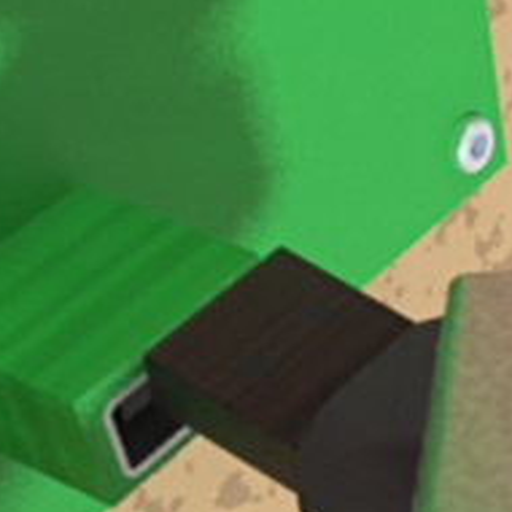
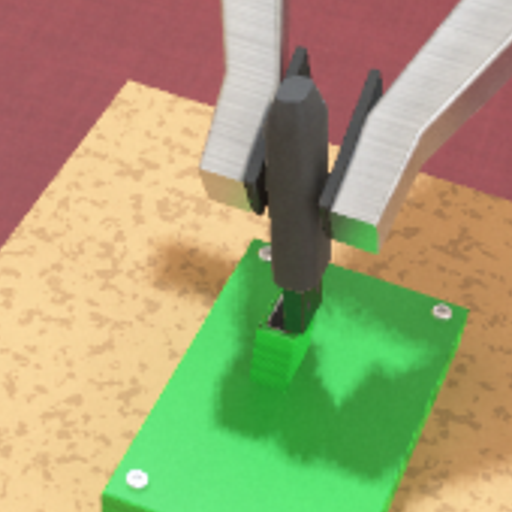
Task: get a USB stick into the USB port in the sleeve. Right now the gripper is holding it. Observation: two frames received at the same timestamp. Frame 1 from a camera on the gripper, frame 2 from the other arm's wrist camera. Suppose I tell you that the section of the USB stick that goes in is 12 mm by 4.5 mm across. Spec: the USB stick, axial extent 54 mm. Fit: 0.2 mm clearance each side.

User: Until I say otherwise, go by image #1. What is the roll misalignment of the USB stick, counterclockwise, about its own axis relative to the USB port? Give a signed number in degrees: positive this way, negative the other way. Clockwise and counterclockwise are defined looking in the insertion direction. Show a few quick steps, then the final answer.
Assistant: Across its tip, its midline runs from (144, 380) to (282, 269)
Matched to the USB port, that would run from (144, 380) to (282, 269)
So it's rolled about 0°
So: 0
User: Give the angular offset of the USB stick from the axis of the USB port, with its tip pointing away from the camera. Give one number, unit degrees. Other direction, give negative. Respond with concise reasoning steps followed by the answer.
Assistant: If it were straight, the USB stick would be seen about 51° from end-on
It's seen about 58° from end-on
Its back end leans 58 - 51 = 7° away from the camera, so its tip points towards the camera
So: -7
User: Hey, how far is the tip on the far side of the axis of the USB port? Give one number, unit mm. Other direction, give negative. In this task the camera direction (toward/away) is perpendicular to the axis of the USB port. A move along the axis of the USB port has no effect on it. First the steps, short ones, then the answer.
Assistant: Image #1: tip at (215, 323), USB port at (191, 381)
Image #2: tip at (303, 316), USB port at (288, 310)
Let g be the gap along the axis, d the offset away from image #1's camera, and s the offset downward in image #1
s ≈ -3.8 mm
In image #1 it looks -0.1 mm out along the axis: 0.77 g + 0.63 d + 0.01 s = -0.1
In image #2 it looks 3.4 mm across the axis (right is positive): -0.91 d - 0.42 s = 3.4
Solving: g = 1.5 mm, d = -2.0 mm
So: -2.0
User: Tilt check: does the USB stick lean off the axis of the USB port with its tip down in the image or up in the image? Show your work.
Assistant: Tip at (215, 323)
10 mm back along its center line: (346, 401)
If it were straight, that would be at (344, 377)
The difference has a component of 20.9 px down in the image
At about 17.37 px/mm, that's 20.9 / 17.37 = 1.2 mm
Its back end leans asin(1.2 / 10) = 7° that way, so its tip points up in the image
So: Up
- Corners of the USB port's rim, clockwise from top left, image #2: (287, 288), (309, 296), (289, 332), (267, 325)
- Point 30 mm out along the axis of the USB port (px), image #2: (307, 199)
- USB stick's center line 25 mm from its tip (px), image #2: (299, 218)
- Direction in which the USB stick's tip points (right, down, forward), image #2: [0.08, 0.69, 0.72]
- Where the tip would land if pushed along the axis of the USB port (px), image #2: (302, 321)
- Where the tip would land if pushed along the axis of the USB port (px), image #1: (196, 315)
